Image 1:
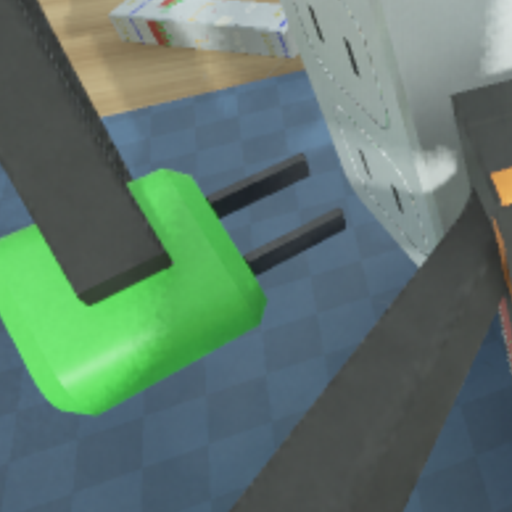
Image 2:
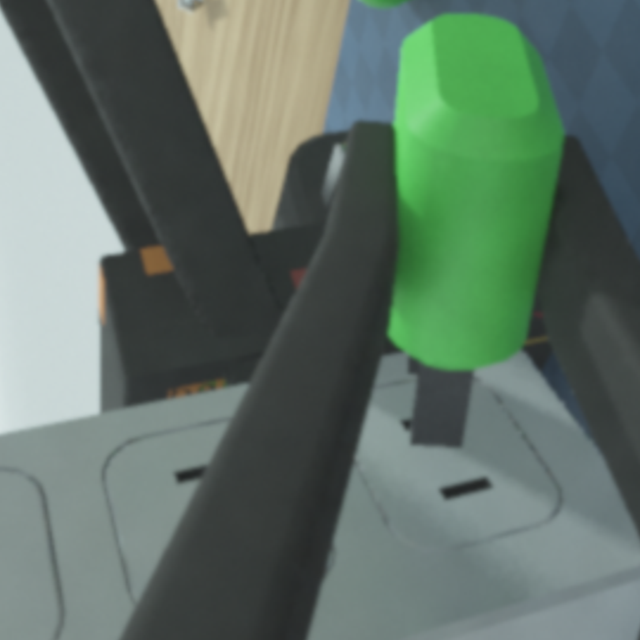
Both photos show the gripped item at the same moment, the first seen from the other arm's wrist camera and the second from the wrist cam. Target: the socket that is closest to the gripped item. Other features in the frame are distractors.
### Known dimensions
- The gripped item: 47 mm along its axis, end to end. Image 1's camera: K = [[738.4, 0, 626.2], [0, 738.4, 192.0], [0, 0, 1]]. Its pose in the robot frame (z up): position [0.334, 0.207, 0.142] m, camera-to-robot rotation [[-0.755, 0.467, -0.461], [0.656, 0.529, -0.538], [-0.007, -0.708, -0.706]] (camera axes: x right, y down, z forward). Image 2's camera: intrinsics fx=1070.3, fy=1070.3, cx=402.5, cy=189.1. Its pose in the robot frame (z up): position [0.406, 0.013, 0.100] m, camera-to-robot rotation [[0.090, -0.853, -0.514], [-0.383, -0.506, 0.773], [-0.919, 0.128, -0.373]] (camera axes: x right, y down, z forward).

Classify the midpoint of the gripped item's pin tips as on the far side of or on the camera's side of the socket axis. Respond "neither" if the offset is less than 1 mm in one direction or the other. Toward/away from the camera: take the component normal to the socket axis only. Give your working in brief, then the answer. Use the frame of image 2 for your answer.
Image 2: tip at (433, 407), socket at (445, 453)
Image 1: tip at (325, 190), socket at (380, 181)
Let g be the gap along the axis, d the offset away from image 2's camera, and s the offset to the right in image 2
s ≈ -2.4 mm
In image 2 it looks 5.2 mm out along the axis: 0.71 g + 0.7 d + 0.01 s = 5.2
In image 1 it looks 9.0 mm out along the axis: 0.98 g - 0.06 d + 0.2 s = 9.0
Solving: g = 9.5 mm, d = -2.2 mm
Answer: Camera's side
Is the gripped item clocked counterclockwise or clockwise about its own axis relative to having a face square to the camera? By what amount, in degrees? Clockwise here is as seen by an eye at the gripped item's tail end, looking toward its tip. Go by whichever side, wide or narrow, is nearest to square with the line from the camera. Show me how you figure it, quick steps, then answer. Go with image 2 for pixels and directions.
Across its tip, its midline runs from (408, 406) to (458, 409)
Square to the camera, that would run from (408, 404) to (458, 411)
So it's rolled about 8° counterclockwise
Answer: 8° counterclockwise
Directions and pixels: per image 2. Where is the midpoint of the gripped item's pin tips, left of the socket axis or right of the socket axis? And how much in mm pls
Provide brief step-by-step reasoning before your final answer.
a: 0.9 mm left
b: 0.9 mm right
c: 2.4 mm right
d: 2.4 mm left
Tip at (433, 407), socket at (445, 453)
Gap along the axis ≈ 9.6 mm
Pushed straight in, it lands at (425, 463)
Its miss has a component of 18.4 px left
Scale that way ≈ 7.68 px/mm
Offset = 18.4 / 7.68 = 2.4 mm
Answer: d
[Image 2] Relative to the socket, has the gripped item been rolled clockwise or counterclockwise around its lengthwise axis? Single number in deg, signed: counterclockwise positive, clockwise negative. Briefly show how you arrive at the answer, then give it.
Across its tip, its midline runs from (408, 406) to (458, 409)
Matched to the socket, that would run from (410, 413) to (455, 402)
So it's rolled about 22° clockwise
Answer: -22
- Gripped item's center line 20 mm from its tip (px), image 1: (211, 246)
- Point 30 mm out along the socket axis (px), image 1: (218, 263)
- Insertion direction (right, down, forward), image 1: [0.75, -0.47, 0.46]
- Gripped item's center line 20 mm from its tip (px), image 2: (451, 278)
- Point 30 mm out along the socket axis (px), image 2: (473, 267)
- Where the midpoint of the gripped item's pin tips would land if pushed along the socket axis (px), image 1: (374, 166)
